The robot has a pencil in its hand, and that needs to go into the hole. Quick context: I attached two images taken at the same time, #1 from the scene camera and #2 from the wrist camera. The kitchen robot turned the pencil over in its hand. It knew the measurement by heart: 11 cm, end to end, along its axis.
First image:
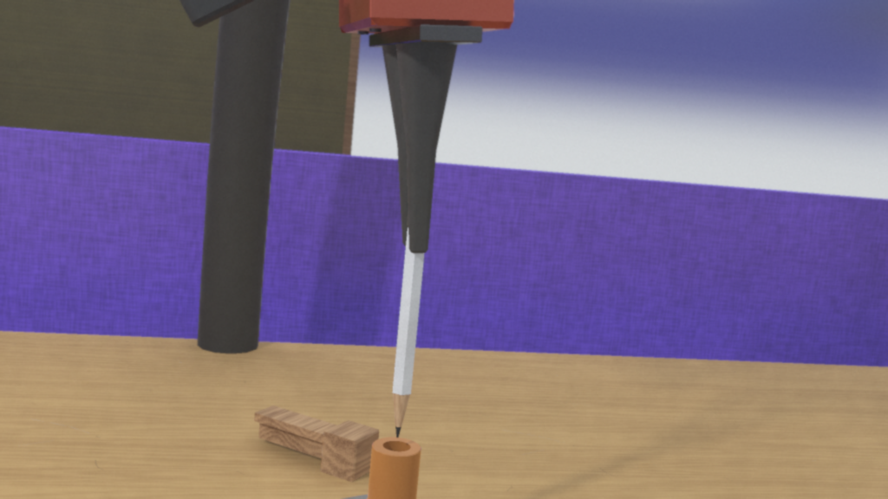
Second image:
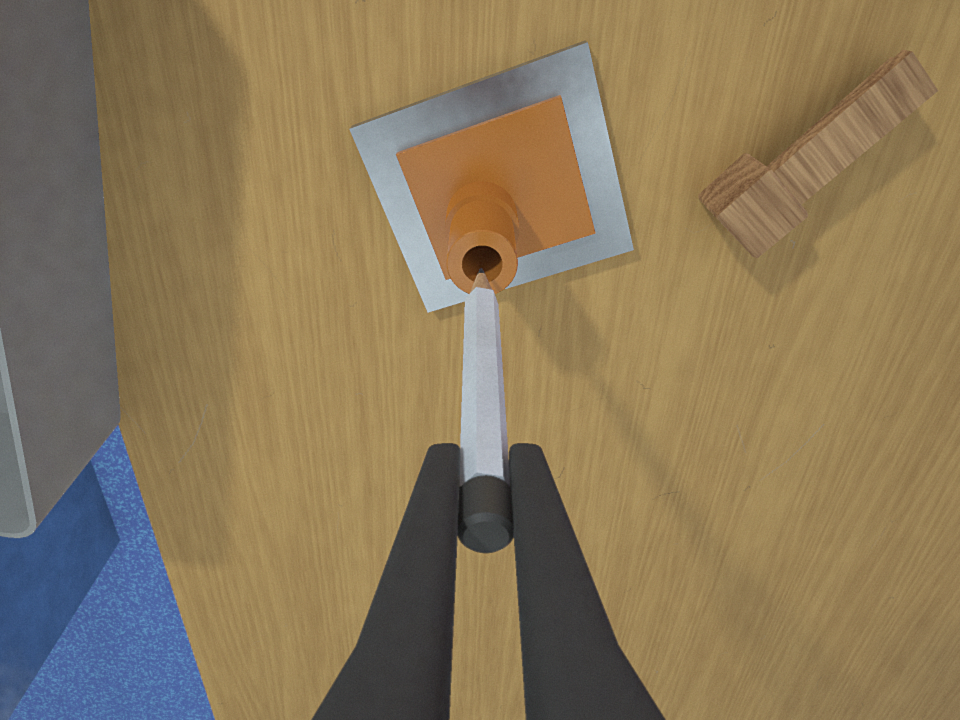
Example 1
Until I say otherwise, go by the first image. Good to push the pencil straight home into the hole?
Yes. It's lined up and straight, so guide it straight in.
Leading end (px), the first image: (397, 437)
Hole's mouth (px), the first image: (396, 446)
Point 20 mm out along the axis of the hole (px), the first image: (400, 405)
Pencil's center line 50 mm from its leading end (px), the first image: (407, 334)
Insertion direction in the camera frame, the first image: [-0.10, 0.98, 0.17]
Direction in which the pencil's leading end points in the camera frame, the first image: [-0.10, 0.98, 0.16]
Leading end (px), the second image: (481, 269)
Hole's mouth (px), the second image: (482, 264)
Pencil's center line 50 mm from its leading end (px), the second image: (482, 351)
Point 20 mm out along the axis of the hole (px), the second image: (482, 291)
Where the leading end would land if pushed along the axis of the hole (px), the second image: (481, 264)
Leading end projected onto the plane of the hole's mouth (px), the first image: (396, 446)
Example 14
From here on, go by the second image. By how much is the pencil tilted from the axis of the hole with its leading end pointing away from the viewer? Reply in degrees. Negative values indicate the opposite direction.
0
